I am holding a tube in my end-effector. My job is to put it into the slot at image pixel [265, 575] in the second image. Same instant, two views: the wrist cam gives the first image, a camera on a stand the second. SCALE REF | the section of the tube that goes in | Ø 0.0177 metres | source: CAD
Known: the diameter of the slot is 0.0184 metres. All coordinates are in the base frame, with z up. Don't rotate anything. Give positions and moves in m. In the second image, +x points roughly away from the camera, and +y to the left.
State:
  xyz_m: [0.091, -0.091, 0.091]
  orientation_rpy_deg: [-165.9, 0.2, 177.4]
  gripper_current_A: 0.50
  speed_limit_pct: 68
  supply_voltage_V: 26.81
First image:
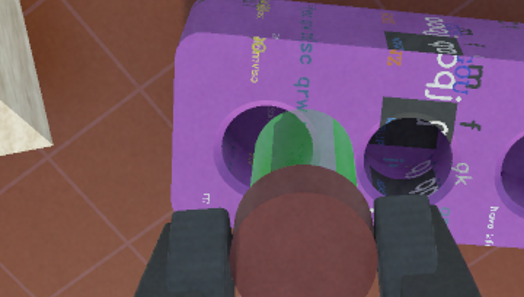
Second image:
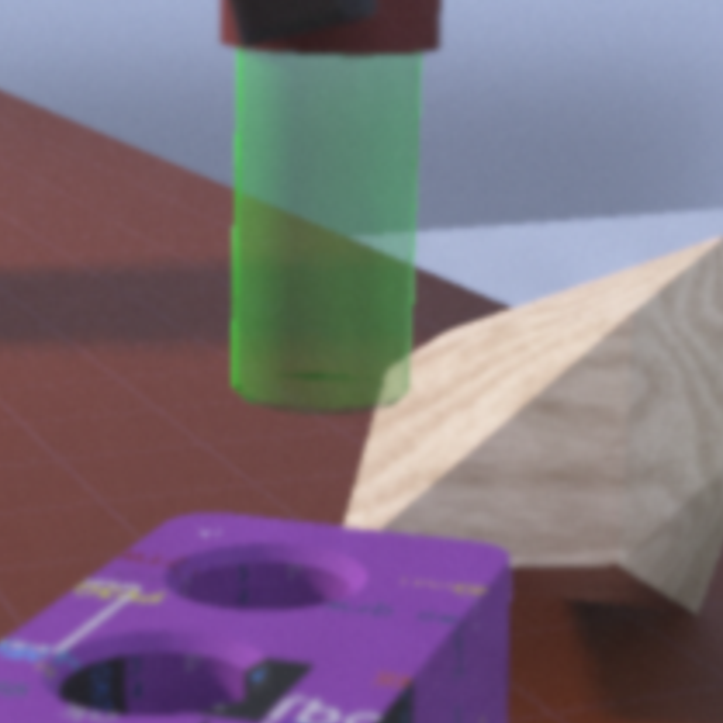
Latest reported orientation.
[-165.9, 0.2, 177.4]

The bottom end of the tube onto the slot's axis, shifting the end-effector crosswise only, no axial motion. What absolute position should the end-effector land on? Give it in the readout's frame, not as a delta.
[0.099, -0.084, 0.091]
